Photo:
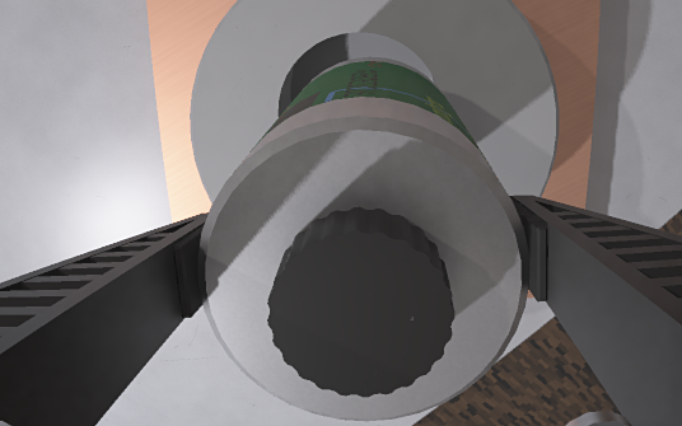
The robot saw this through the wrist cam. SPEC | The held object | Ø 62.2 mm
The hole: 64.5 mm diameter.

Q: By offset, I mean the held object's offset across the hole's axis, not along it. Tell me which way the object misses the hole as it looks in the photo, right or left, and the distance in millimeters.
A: Right, 5.1 millimeters
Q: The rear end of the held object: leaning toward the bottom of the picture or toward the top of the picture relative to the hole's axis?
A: up
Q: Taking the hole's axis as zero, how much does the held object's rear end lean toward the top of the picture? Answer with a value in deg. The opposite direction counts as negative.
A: 4.1
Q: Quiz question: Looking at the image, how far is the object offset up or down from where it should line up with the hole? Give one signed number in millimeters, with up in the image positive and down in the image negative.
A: -4.5 mm
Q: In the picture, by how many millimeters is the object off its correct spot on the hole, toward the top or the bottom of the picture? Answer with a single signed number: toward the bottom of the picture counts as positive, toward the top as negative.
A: +4.5 mm
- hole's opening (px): x=359, y=113
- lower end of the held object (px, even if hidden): x=371, y=142
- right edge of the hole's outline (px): x=441, y=114
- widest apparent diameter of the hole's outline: 163 px
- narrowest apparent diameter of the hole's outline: 156 px
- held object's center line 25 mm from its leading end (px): x=370, y=159
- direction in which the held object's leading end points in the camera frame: [0.02, -0.34, 0.94]
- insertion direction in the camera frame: [0.02, -0.41, 0.91]
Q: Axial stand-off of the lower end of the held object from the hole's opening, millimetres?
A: Hard to tell when looking along the axis: probably 13 to 40 mm. A side view would help.
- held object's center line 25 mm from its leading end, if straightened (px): x=370, y=164
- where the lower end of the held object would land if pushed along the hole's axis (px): x=372, y=124
